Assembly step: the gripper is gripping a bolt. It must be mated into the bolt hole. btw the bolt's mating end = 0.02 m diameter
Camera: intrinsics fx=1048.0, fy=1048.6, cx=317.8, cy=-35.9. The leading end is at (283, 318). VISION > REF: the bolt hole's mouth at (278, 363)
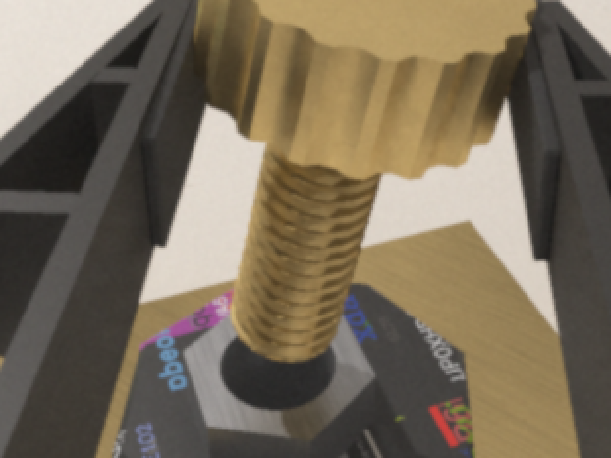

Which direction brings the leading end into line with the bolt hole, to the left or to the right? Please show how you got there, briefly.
Leading end at (283, 318), bolt hole at (278, 363)
Gap along the axis ≈ 12.2 mm
Pushed straight in, it lands at (284, 369)
Its miss has a component of 6.6 px to the right
Scale that way ≈ 5.47 px/mm
Offset = 6.6 / 5.47 = 1.2 mm
Final answer: Left

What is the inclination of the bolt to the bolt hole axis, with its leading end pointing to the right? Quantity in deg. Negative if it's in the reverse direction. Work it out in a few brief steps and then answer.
Leading end at (283, 318)
50 mm back along its center line: (340, 93)
If it were straight, that would be at (276, 75)
The difference has a component of 63.4 px to the right
At about 6.41 px/mm, that's 63.4 / 6.41 = 9.9 mm
Its top leans asin(9.9 / 50) = 11° that way, so its leading end points to the left
Final answer: -11

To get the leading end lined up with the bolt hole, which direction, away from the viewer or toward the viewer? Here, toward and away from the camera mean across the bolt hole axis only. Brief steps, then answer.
Leading end at (283, 318), bolt hole at (278, 363)
Gap along the axis ≈ 12.2 mm
Pushed straight in, it lands at (284, 369)
Its miss has a component of 6.4 px toward the viewer
Scale that way ≈ 4.19 px/mm
Offset = 6.4 / 4.19 = 1.5 mm
Final answer: Away

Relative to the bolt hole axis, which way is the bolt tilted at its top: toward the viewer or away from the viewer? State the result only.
Toward
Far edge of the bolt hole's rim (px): (276, 321)
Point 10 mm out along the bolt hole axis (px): (276, 322)
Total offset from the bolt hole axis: 1.9 mm
